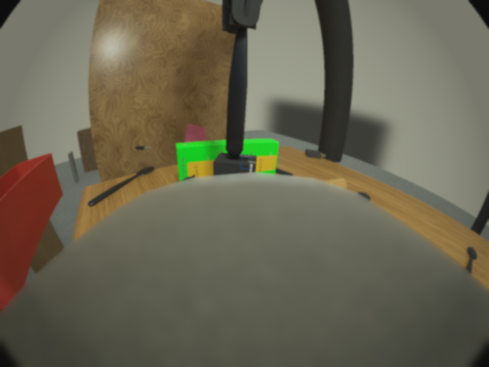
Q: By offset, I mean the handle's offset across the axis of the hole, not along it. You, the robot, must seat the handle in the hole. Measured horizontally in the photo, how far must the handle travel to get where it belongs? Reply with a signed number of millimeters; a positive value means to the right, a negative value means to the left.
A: +1.9 mm
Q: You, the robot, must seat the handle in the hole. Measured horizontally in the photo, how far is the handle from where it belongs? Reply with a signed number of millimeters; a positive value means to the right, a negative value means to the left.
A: -1.9 mm
